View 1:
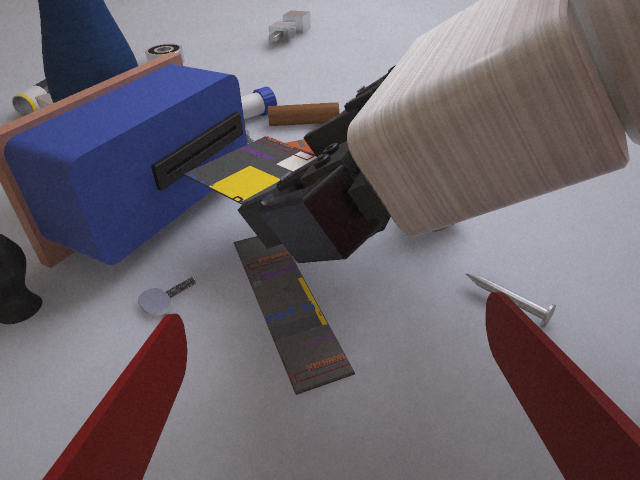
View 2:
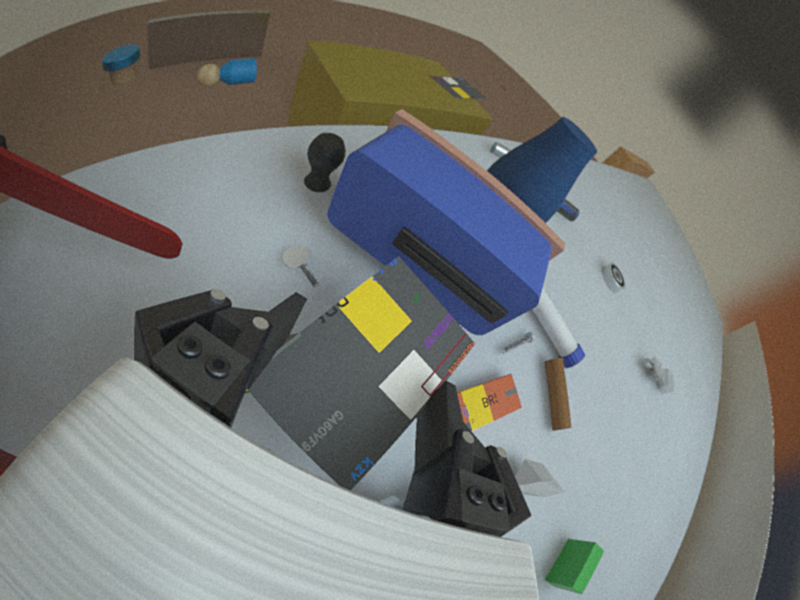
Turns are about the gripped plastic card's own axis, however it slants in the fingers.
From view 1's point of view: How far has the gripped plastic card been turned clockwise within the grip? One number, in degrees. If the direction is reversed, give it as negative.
2
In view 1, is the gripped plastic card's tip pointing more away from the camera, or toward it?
Away
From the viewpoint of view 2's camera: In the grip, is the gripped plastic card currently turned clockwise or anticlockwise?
Clockwise
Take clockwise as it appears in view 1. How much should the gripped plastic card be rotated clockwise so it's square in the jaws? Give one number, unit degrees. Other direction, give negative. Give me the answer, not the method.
-2
